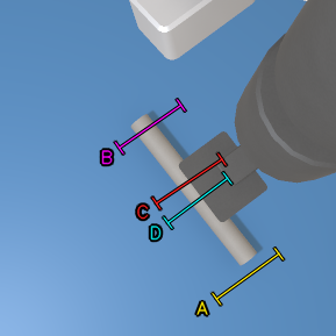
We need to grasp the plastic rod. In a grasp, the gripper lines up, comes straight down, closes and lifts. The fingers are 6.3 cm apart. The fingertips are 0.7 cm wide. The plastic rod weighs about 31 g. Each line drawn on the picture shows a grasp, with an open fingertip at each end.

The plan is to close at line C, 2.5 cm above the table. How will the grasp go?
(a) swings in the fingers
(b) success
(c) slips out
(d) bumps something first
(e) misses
e
